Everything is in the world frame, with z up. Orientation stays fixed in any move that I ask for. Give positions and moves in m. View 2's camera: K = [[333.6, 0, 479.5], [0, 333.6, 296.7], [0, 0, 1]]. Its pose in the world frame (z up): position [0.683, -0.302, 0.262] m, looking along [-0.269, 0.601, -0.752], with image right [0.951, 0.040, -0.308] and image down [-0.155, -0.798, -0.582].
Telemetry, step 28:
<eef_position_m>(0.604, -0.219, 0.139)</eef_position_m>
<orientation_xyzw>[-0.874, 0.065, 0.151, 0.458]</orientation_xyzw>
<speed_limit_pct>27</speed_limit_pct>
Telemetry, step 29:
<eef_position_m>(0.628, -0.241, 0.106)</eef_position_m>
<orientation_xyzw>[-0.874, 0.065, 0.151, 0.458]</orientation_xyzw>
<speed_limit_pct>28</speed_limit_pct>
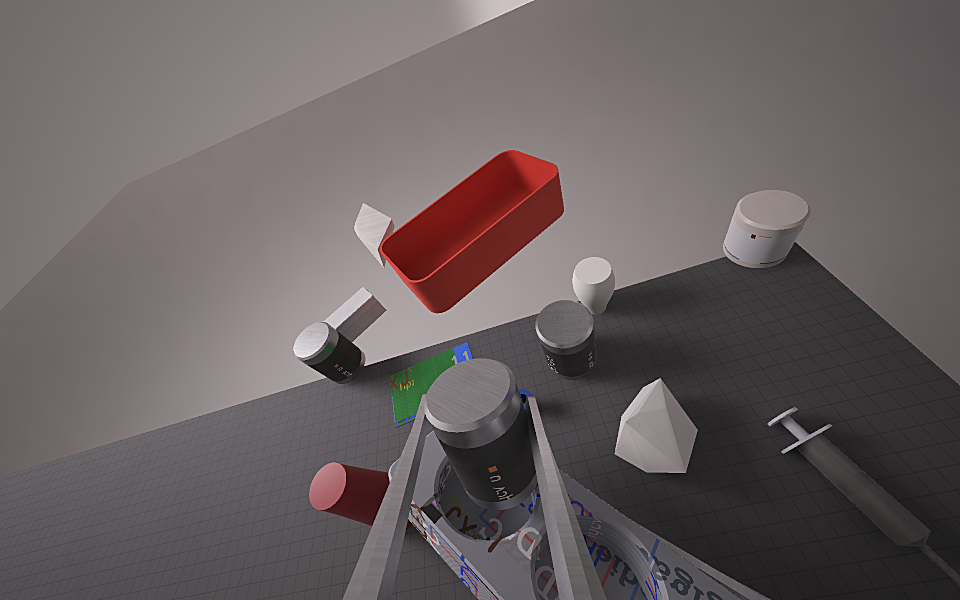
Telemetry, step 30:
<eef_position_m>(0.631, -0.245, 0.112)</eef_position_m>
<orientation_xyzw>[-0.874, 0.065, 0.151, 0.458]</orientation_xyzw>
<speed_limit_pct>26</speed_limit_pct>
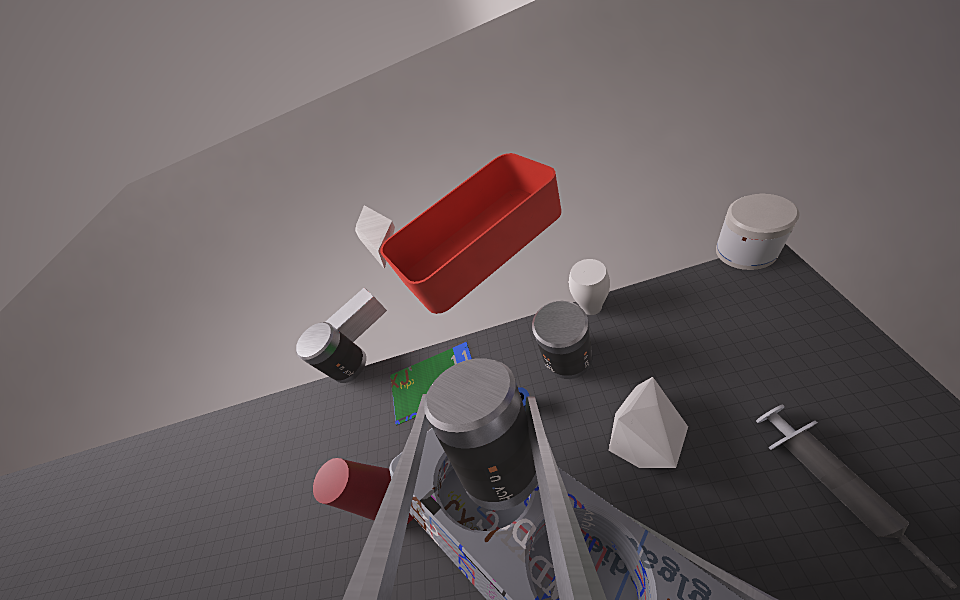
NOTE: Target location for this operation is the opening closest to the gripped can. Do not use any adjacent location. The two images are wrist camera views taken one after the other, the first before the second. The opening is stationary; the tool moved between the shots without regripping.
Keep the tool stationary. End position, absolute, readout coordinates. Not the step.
(0.631, -0.245, 0.112)
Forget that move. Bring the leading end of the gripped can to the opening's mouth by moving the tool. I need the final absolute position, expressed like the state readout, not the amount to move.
(0.619, -0.247, 0.105)
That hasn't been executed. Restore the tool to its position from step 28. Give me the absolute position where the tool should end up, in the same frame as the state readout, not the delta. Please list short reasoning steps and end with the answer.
Now at (0.631, -0.245, 0.112)
Move by (-0.027, 0.026, 0.027)
x: 0.631 - 0.027 = 0.604
y: -0.245 + 0.026 = -0.219
z: 0.112 + 0.027 = 0.139
=> (0.604, -0.219, 0.139)
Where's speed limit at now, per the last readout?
26%
